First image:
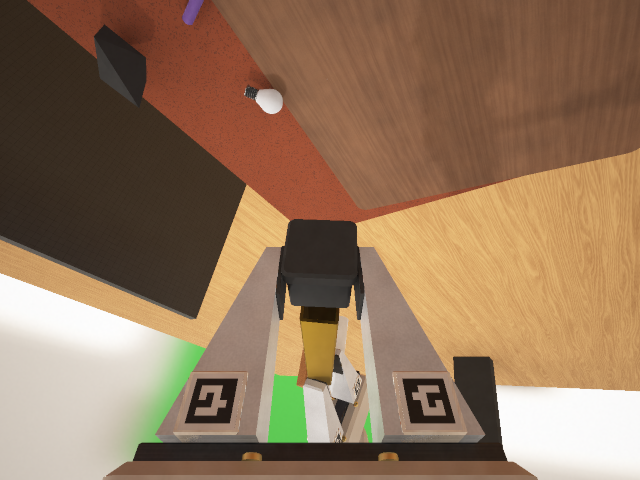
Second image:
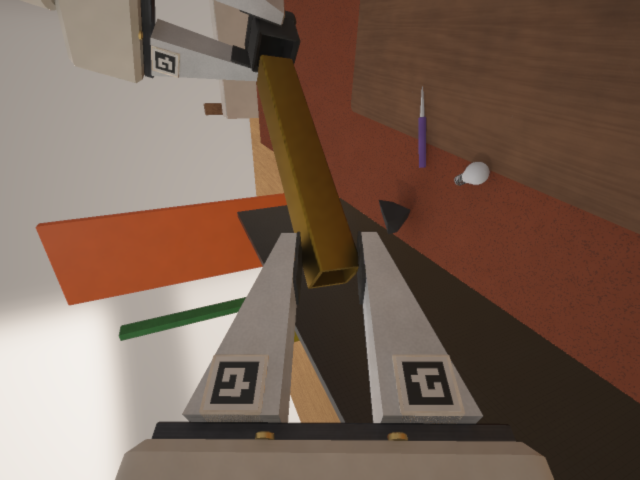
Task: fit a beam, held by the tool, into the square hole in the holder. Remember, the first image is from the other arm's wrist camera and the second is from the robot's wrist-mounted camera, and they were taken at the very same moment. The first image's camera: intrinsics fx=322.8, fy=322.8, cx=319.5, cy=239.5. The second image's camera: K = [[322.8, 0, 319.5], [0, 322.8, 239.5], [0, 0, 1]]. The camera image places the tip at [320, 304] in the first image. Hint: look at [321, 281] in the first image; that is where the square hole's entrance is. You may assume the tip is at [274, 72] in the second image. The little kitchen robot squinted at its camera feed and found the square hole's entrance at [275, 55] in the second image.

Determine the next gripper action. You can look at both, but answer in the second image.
Twist the beam 2° clockwise, as seen from its tail end. Move the beam 3.3 mm right and 1.4 mm away from the camera. Then push it straight in.

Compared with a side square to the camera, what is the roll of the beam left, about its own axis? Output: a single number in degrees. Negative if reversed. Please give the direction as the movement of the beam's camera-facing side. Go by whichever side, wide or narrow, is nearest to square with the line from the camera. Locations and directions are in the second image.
-25

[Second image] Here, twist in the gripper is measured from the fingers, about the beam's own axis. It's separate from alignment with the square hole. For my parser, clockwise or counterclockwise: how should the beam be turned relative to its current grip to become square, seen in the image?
counterclockwise
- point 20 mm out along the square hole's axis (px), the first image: [321, 300]
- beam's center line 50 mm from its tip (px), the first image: [320, 337]
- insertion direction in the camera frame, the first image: [-0.01, -0.62, -0.79]
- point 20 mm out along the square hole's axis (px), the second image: [280, 75]
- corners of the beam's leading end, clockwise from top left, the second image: [260, 54], [293, 59], [286, 87], [256, 85]
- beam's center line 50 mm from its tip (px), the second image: [291, 130]
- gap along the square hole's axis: 17.8 mm
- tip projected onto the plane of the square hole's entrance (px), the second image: [270, 55]
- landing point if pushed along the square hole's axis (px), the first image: [320, 287]
